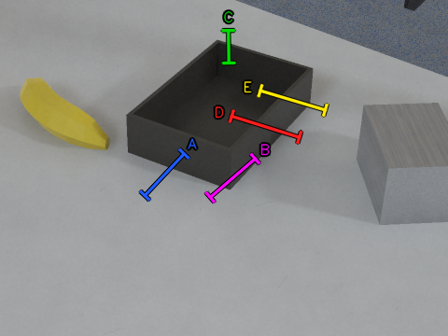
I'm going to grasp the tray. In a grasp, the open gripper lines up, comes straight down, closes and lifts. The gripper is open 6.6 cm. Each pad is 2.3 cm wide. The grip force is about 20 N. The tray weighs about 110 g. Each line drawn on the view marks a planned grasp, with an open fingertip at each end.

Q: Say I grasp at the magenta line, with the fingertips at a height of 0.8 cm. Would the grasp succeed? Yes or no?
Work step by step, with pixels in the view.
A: Open fingertips: (210, 197) and (255, 158)
Way in: a finger hits the tray at (254, 128).
Answer: No
